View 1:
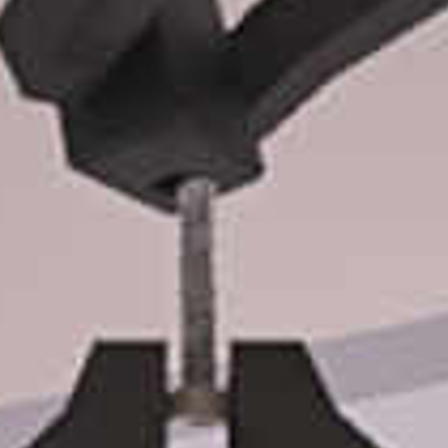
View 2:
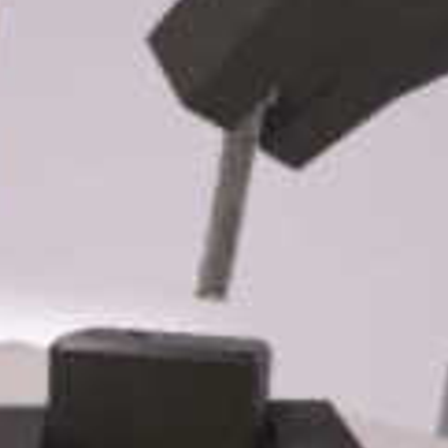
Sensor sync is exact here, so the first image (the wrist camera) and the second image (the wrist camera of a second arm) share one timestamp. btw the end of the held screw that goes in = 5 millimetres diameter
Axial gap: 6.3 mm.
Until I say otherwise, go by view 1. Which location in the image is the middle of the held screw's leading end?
(197, 185)
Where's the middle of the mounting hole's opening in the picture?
(175, 185)
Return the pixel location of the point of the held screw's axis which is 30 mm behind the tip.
(198, 401)
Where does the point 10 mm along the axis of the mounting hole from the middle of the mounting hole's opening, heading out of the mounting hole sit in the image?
(188, 245)
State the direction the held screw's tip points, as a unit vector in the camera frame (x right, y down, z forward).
[0.01, -0.95, 0.30]
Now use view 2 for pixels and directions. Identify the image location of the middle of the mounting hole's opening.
(148, 335)
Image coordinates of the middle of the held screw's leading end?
(210, 299)
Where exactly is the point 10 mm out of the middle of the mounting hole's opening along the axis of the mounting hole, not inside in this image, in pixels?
(152, 266)
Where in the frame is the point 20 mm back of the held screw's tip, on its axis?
(237, 156)
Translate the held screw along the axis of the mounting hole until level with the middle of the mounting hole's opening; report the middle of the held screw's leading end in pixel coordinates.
(207, 346)
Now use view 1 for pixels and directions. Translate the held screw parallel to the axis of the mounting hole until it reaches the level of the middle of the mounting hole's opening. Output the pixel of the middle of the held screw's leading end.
(187, 145)
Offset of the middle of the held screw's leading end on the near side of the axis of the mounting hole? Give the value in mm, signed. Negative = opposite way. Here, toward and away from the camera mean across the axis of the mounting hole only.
13
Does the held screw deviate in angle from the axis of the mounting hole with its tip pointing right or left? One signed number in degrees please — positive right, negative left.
12
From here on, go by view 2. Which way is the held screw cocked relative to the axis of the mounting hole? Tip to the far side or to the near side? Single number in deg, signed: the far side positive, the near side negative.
-9
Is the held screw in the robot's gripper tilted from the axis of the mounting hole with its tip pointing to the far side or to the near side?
Near side
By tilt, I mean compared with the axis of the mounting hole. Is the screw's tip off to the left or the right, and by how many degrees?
The left, 8°
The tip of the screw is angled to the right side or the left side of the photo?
It is angled to the left side.
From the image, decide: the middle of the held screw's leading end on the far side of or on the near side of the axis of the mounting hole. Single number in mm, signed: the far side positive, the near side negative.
-10
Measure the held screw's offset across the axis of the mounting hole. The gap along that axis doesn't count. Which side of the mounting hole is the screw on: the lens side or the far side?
the lens side
